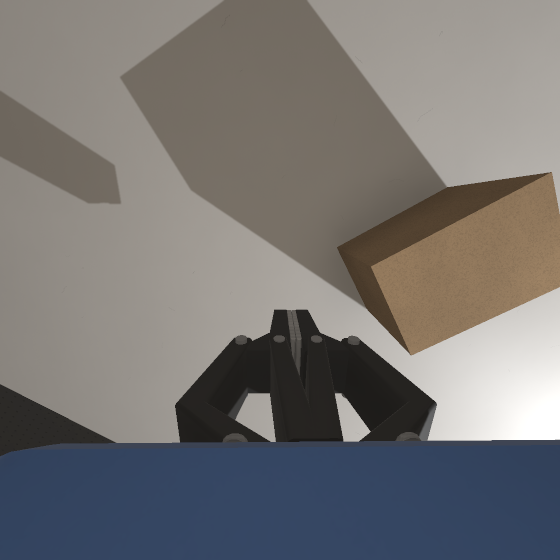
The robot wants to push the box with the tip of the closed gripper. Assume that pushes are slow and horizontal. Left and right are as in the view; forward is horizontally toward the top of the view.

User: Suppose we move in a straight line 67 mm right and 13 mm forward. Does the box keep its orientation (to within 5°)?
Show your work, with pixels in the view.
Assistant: The push goes from (290, 326) to (412, 303).
In the view, it goes mostly right.
The center of mass is at (431, 261). Projected to the push's height, it's at (460, 270).
The push's line passes below the center of mass.
Pushing right, below the center of mass, turns it counterclockwise.
Answer: No

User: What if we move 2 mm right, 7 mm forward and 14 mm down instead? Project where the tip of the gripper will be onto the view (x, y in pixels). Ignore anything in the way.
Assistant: (291, 304)

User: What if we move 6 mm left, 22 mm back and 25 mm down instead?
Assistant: (279, 337)

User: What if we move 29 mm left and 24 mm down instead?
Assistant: (243, 309)

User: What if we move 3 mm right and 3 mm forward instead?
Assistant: (295, 322)
